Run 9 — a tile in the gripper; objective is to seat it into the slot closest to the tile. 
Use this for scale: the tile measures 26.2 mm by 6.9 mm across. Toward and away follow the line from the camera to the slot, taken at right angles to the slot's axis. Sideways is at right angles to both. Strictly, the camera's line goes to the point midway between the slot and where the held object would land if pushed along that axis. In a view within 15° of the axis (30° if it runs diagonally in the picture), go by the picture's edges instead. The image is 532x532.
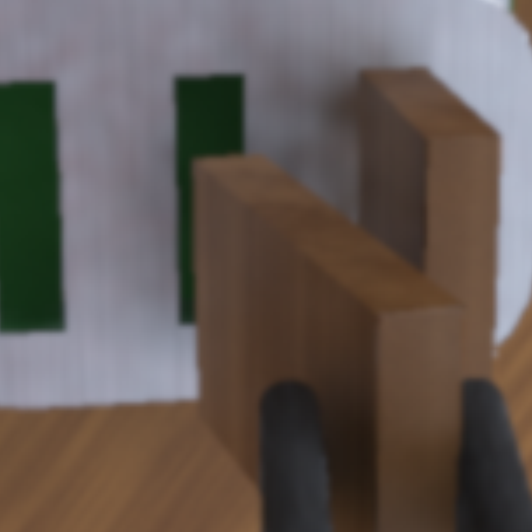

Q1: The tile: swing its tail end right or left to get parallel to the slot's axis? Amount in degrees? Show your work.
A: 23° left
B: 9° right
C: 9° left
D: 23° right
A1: Tip at [228, 285]
50 mm back along its center line: [411, 467]
If it were straight, that would be at [310, 477]
The difference has a component of 96.7 px right
At about 13.08 px/mm, that's 96.7 / 13.08 = 7.4 mm
Its tail end leans asin(7.4 / 50) = 9° that way, so its tip points left
So: C
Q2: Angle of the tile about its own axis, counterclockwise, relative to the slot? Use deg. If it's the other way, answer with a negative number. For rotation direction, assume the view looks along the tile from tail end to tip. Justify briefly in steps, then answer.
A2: Across its tip, its midline runs from [194, 289] to [262, 282]
Matched to the slot, that would run from [194, 289] to [262, 282]
So it's rolled about 0°
So: 0
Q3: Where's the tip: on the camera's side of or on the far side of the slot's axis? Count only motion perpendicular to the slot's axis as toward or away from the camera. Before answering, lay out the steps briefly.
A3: Tip at [228, 285], slot at [211, 201]
Gap along the axis ≈ 11.4 mm
Pushed straight in, it lands at [215, 253]
Its miss has a component of 48.9 px away from the camera
Scale that way ≈ 9.25 px/mm
Offset = 48.9 / 9.25 = 5.3 mm
So: Far side
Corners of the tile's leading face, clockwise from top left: [192, 158], [261, 153], [262, 406], [197, 413]
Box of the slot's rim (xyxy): [173, 73, 247, 325]
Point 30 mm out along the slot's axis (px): [250, 286]
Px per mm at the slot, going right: 9.7
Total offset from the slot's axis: 5.6 mm
